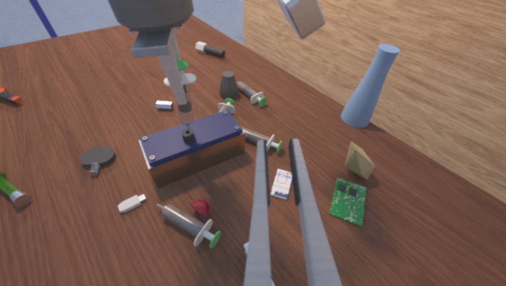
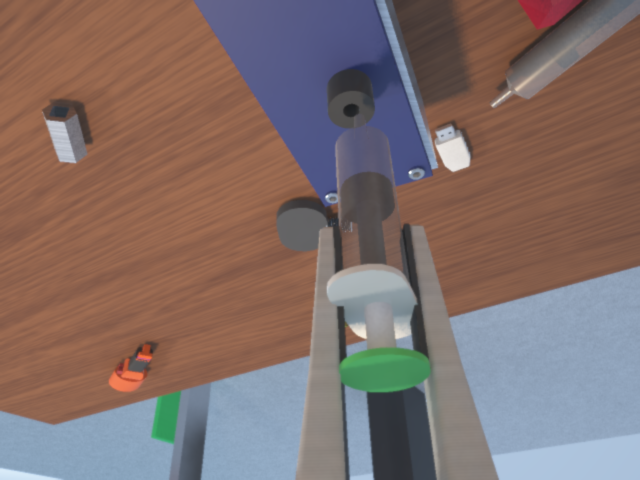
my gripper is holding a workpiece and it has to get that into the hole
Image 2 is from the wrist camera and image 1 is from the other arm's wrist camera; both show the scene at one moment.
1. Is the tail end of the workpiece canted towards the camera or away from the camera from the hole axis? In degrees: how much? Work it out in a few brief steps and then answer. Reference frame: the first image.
Tip at (188, 129)
50 mm back along its center line: (182, 92)
If it were straight, that would be at (180, 93)
The difference has a component of 0.1 px away from the camera
At about 0.57 px/mm, that's 0.1 / 0.57 = 0.2 mm
Its tail end leans asin(0.2 / 50) = 0° that way
So: 0°

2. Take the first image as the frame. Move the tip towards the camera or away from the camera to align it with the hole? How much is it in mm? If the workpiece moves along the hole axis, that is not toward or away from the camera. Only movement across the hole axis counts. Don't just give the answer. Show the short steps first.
The first image: tip at (188, 129), hole at (187, 132)
The second image: tip at (359, 118), hole at (351, 110)
Let g be the gap along the axis, d the offset away from the first image's camera, and s the offset to the right in the first image
s ≈ 1.9 mm
In the first image it looks 3.1 mm out along the axis: 0.73 g + 0.68 d = 3.1
In the second image it looks 2.1 mm across the axis (right is positive): -1.0 d - 0.07 s = 2.1
Solving: g = 6.3 mm, d = -2.2 mm
So: Away, 2.2 mm

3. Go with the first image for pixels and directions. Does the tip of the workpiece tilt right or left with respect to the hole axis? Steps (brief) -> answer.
Tip at (188, 129)
50 mm back along its center line: (182, 92)
If it were straight, that would be at (180, 93)
The difference has a component of 2.1 px right
At about 1.03 px/mm, that's 2.1 / 1.03 = 2.0 mm
Its tail end leans asin(2.0 / 50) = 2° that way, so its tip points left
So: Left

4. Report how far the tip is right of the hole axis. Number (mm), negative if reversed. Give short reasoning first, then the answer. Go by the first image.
Tip at (188, 129), hole at (187, 132)
Gap along the axis ≈ 6.4 mm
Pushed straight in, it lands at (189, 133)
Its miss has a component of 1.7 px right
Scale that way ≈ 0.87 px/mm
Offset = 1.7 / 0.87 = 2.0 mm
So: +2.0
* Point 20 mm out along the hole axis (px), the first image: (184, 119)
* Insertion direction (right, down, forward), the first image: [-0.05, 0.68, 0.74]
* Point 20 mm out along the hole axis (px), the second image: (355, 156)
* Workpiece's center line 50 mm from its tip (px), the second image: (372, 252)
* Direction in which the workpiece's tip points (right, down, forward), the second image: [-0.01, -0.78, 0.62]
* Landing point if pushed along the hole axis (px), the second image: (357, 104)
